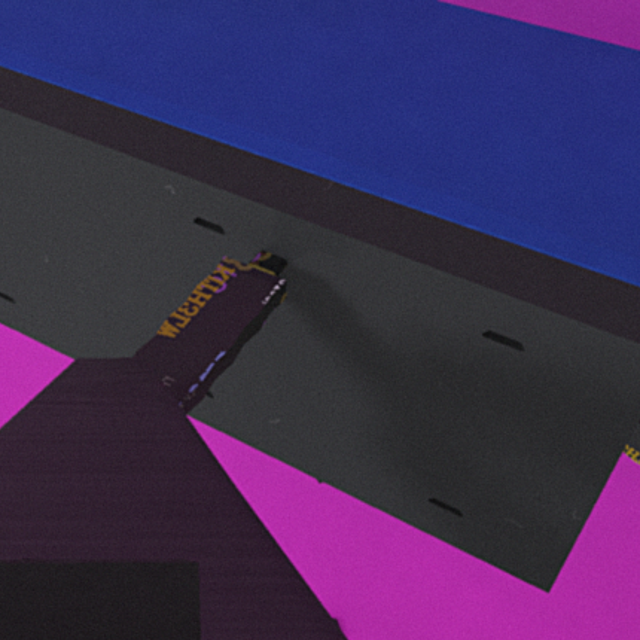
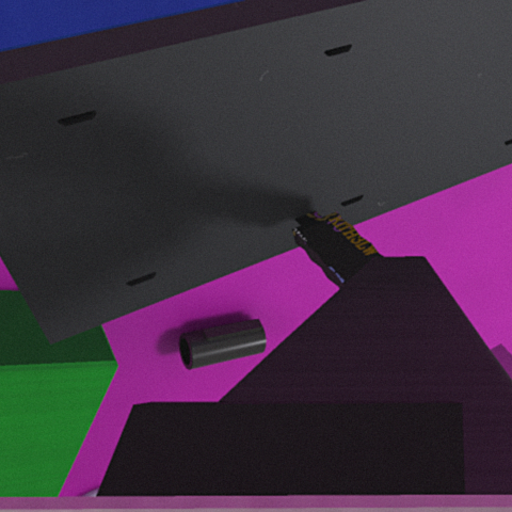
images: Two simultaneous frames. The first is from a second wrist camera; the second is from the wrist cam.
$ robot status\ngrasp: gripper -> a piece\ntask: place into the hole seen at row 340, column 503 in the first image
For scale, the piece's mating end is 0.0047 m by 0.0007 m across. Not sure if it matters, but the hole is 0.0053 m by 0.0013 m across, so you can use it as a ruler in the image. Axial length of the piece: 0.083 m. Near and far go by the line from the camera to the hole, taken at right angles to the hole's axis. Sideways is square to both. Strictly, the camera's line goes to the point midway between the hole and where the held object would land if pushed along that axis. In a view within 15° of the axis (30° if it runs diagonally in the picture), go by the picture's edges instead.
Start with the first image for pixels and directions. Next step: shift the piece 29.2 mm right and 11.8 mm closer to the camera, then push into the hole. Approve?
Not yet. Swing the piece's back end 6 degrees closer to the camera, pivoting on its leading end. Then make that move, and guide it straight in.
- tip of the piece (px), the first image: (273, 256)
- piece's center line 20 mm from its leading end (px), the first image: (192, 349)
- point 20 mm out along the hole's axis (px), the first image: (441, 442)
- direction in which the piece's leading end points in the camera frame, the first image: [0.56, -0.63, 0.54]
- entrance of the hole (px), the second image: (141, 279)
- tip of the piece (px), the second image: (305, 216)
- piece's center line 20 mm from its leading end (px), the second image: (354, 265)
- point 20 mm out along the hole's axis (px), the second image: (178, 353)
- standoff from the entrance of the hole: 0.2 mm
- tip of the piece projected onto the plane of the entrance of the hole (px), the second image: (304, 215)
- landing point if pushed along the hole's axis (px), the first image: (274, 255)
